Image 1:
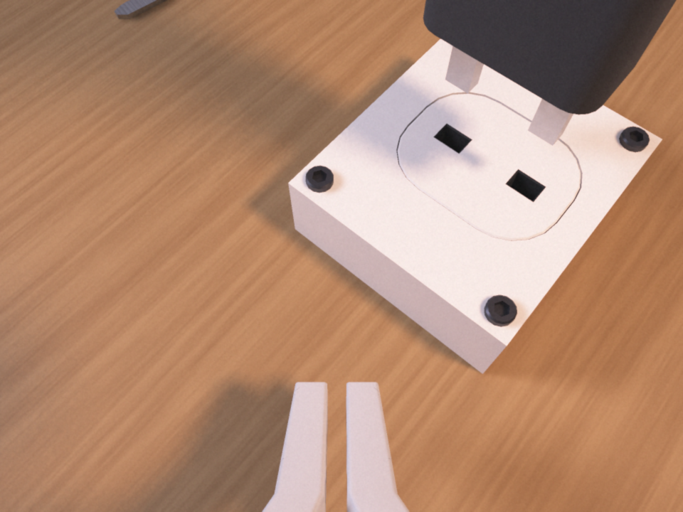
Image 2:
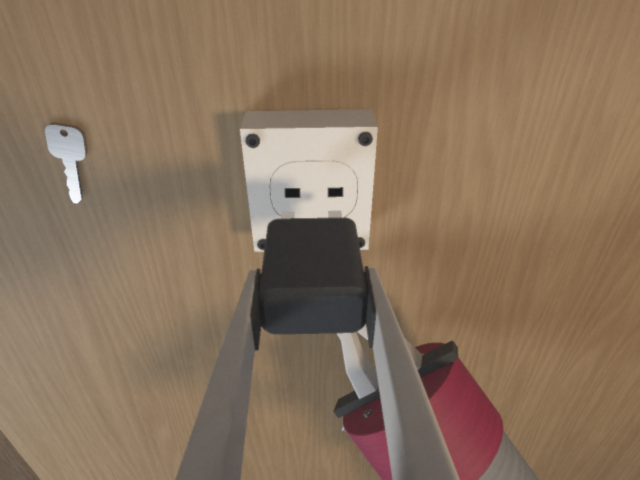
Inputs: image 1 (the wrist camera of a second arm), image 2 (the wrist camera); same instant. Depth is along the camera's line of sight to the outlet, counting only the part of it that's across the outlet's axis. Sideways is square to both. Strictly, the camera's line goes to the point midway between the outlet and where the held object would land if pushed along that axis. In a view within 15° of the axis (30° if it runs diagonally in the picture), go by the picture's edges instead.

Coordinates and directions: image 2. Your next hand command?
Move the gripped plug 1.5 mm right. Then push it straight in.
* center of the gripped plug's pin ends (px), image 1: [501, 107]
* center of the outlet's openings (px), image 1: [488, 161]
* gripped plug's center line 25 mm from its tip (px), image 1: [535, 17]
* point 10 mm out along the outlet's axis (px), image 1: [498, 136]
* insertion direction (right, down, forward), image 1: [0.00, 0.44, 0.90]
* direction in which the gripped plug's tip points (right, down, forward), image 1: [0.00, 0.44, 0.90]
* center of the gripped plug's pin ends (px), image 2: [311, 214]
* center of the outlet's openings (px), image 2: [314, 192]
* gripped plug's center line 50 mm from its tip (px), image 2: [312, 285]
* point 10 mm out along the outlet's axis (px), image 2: [314, 202]
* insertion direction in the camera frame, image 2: [-0.02, -0.58, 0.81]
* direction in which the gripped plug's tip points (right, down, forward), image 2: [-0.02, -0.58, 0.81]
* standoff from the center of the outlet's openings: 19.4 mm
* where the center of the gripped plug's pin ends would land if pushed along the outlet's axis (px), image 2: [311, 193]
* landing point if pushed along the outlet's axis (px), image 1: [482, 159]
